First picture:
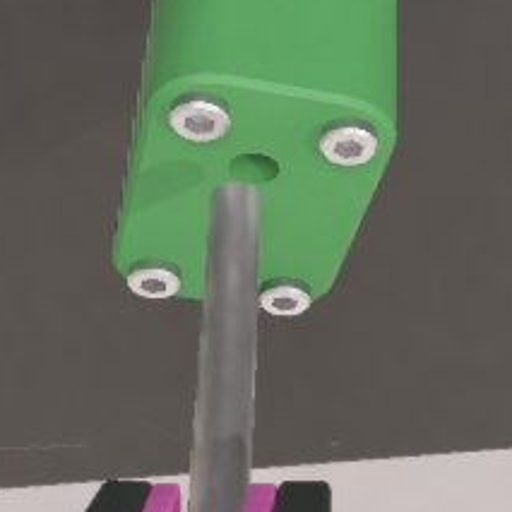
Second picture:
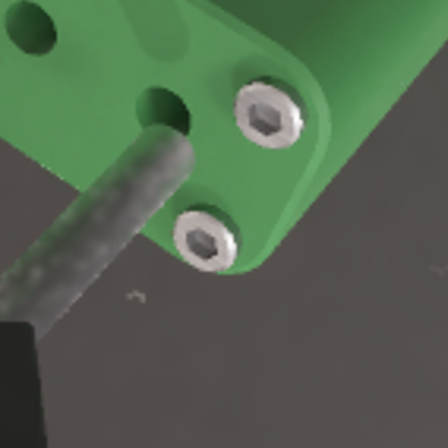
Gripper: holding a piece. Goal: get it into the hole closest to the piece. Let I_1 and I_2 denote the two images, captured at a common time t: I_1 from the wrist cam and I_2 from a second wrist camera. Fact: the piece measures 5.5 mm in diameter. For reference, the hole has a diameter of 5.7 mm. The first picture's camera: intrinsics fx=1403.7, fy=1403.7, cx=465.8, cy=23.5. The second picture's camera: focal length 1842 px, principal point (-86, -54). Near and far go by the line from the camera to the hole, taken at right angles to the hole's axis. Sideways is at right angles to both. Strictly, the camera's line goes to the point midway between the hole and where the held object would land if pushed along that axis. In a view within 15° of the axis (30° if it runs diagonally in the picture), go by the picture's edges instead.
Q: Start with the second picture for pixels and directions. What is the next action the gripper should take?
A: Move the piece 2.6 mm up in the image and 2.8 mm away from the camera. Then guide it straight in.
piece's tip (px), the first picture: (236, 197)
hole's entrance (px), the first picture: (253, 168)
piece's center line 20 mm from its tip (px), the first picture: (226, 368)
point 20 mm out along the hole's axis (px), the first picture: (239, 328)
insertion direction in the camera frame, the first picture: [-0.03, -0.74, 0.68]
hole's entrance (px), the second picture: (162, 114)
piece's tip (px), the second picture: (166, 152)
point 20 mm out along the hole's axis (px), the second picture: (49, 225)
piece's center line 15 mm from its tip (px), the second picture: (79, 244)
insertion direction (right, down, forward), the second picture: [0.56, -0.39, 0.73]
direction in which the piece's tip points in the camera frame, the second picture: [0.56, -0.42, 0.71]
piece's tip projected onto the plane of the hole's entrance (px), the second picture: (200, 118)
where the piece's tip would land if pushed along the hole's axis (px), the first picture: (241, 148)
